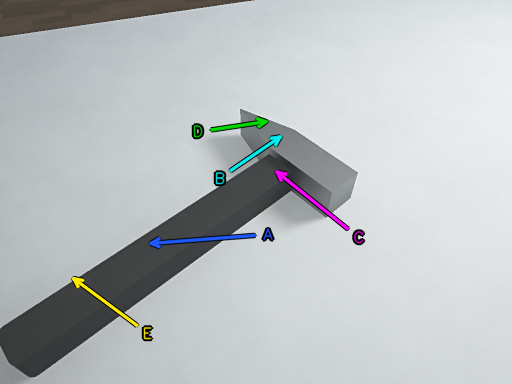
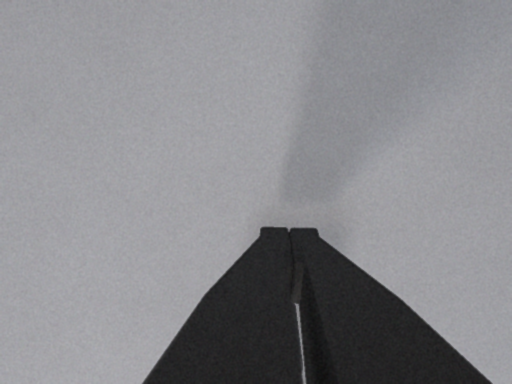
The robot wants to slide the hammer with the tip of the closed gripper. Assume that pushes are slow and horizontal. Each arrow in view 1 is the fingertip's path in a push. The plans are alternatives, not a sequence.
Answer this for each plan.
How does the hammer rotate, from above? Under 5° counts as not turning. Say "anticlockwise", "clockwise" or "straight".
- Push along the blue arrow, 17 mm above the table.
clockwise
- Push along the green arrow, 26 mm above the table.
clockwise
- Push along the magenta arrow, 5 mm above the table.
straight
